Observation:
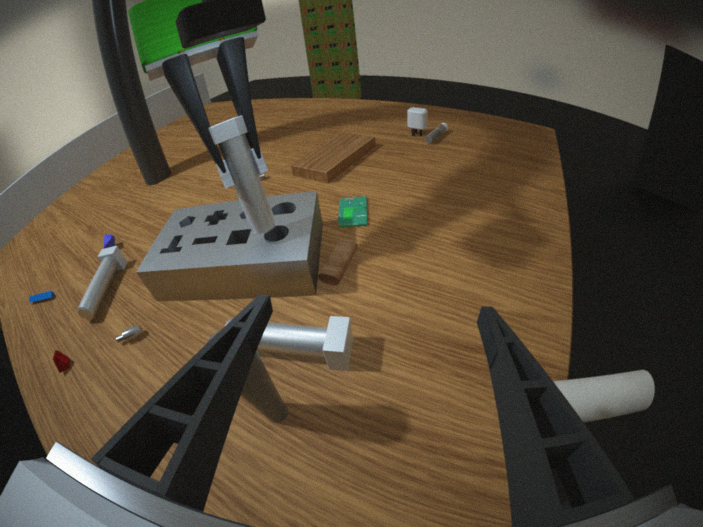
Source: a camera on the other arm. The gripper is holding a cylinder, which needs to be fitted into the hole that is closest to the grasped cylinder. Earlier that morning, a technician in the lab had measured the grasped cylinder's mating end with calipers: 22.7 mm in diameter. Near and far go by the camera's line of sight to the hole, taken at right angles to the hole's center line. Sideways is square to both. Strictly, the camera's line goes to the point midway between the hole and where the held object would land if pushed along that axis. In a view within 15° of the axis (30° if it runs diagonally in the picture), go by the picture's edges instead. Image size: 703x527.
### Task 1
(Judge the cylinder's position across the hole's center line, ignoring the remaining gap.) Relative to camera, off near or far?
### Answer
Near
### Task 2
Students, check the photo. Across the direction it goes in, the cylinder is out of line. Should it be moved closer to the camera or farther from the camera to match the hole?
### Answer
Farther
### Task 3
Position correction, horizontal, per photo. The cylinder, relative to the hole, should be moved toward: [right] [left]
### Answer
Right
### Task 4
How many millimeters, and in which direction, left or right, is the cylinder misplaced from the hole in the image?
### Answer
9 mm, left
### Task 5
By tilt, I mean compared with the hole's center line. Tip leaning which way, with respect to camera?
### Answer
Toward the camera.
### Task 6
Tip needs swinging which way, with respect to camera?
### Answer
Away from the camera.
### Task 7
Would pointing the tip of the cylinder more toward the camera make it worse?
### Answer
Yes
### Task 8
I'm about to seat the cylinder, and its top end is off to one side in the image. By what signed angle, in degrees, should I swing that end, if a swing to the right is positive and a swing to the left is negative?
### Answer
4°
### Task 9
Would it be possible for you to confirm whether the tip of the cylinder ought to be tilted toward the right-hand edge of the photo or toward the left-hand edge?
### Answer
It ought to be tilted toward the left-hand edge.
